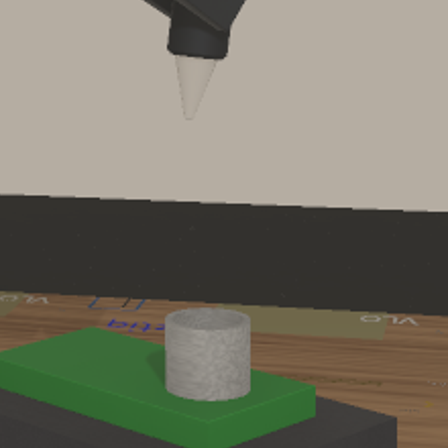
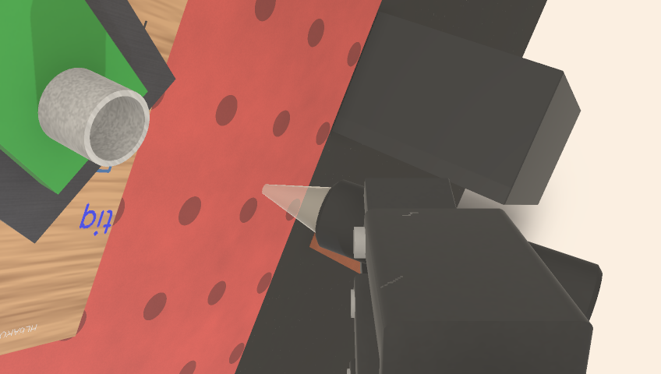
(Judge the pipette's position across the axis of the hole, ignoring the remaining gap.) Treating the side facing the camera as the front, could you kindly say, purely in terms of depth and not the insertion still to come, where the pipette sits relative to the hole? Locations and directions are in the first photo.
Behind it
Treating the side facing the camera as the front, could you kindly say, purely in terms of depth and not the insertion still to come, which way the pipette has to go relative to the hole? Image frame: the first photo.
Toward the front
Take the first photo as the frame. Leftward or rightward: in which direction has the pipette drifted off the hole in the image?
Leftward
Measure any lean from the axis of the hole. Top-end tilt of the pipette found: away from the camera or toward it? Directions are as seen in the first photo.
The top end is tilted 4° away from the camera.
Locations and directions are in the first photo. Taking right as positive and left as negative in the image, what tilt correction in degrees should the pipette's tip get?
7°
